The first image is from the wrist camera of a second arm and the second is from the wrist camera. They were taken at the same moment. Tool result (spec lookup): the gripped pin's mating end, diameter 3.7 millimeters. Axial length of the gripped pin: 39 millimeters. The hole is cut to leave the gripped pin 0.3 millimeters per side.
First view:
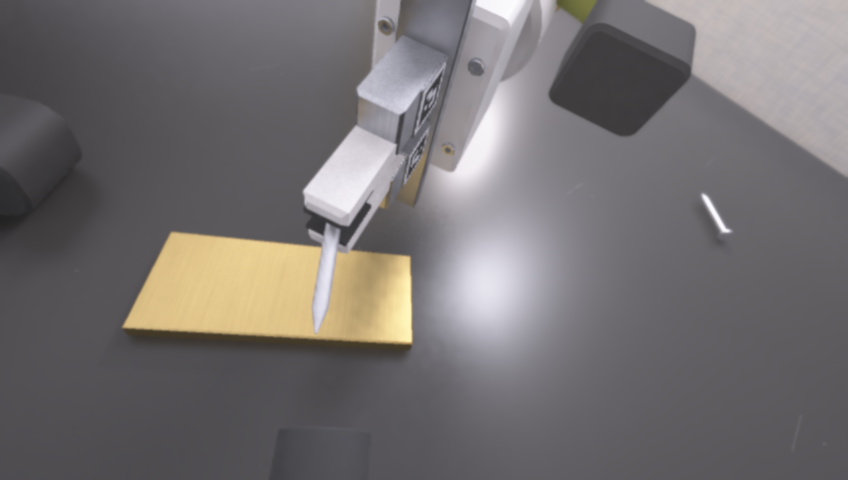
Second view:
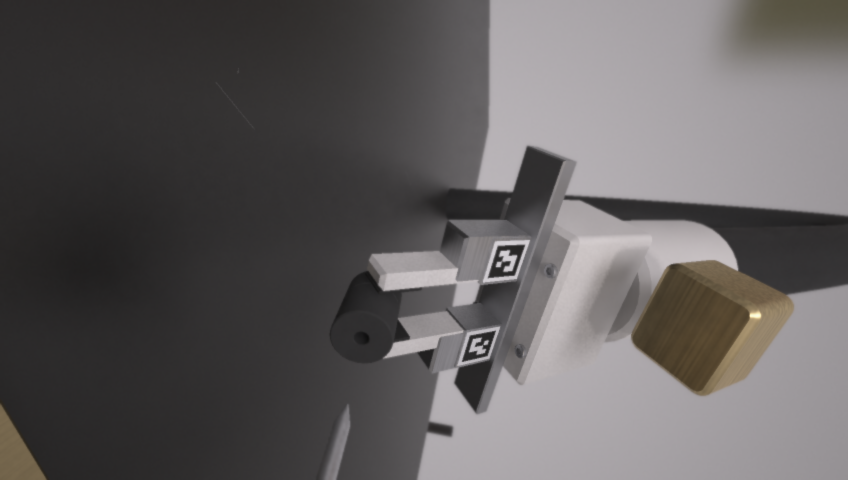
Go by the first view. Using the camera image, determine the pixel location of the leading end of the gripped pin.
(315, 333)
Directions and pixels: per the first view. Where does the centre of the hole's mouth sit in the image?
(326, 429)
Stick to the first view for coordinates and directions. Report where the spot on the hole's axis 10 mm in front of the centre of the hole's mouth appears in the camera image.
(333, 375)
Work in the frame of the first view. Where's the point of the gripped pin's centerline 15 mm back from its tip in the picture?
(326, 269)
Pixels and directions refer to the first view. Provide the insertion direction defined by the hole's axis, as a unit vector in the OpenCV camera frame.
[-0.02, 0.87, -0.50]
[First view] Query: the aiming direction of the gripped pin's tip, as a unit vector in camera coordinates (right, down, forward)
[-0.02, 0.87, -0.50]
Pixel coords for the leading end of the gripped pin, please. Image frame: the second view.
(347, 404)
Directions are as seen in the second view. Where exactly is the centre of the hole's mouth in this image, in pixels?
(361, 338)
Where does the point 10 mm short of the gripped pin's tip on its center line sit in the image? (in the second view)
(336, 442)
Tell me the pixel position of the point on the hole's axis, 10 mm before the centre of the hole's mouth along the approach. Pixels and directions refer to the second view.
(353, 364)
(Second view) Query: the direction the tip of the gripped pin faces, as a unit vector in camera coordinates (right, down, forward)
[0.04, -0.38, 0.92]
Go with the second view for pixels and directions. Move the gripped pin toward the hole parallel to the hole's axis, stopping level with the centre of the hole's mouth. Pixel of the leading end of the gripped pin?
(362, 353)
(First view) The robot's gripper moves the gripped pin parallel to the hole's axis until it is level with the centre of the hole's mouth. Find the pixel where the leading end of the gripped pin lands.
(300, 428)
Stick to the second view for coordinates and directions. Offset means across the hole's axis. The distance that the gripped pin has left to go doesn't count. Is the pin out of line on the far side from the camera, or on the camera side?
On the far side from the camera, 5 mm.
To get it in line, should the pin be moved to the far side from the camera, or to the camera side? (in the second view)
To the camera side, 5 mm.
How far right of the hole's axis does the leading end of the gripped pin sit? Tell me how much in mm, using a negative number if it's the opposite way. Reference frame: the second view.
1
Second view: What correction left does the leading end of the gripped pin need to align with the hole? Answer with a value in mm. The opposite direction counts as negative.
1
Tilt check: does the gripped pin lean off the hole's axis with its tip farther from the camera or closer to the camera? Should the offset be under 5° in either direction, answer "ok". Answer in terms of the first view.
ok
